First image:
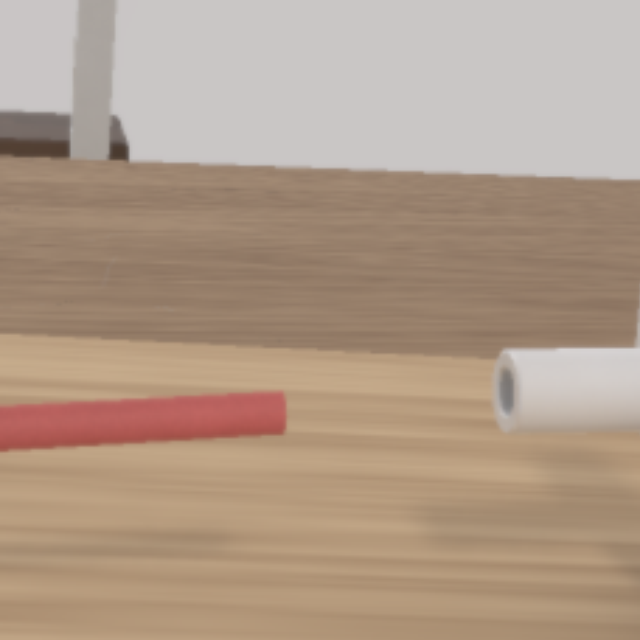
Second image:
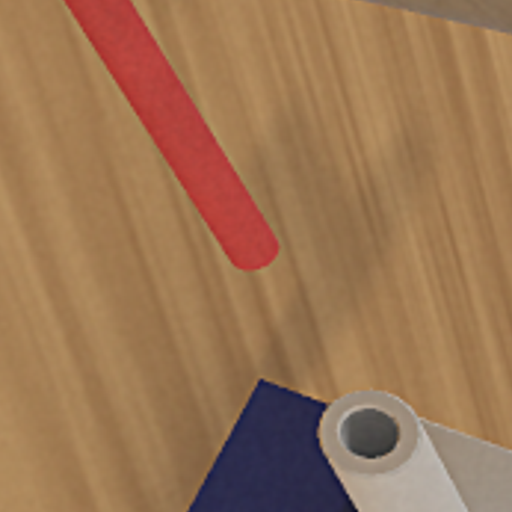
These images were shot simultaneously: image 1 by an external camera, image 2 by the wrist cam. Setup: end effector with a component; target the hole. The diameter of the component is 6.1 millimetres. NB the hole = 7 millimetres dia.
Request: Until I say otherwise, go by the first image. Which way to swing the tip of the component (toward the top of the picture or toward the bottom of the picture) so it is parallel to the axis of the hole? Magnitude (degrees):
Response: down, 2 deg
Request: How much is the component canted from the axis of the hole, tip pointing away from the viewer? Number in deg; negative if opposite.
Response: 0
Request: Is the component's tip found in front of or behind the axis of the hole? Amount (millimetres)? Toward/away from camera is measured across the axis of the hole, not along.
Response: behind, 1.4 mm
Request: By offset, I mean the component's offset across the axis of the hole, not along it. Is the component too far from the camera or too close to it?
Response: Too far from the camera, by 1.4 mm.
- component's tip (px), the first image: (281, 412)
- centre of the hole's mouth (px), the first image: (505, 391)
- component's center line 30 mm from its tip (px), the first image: (66, 424)
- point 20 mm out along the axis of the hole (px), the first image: (373, 394)
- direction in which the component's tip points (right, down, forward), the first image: [0.94, -0.01, 0.34]
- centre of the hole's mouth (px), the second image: (368, 431)
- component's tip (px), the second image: (253, 249)
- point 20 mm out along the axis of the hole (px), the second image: (311, 330)
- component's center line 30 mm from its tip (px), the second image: (142, 71)
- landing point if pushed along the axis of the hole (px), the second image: (349, 419)
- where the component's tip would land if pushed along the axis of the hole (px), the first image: (502, 408)
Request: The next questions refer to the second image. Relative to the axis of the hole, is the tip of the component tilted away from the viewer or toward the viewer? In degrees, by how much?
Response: toward, 1 deg
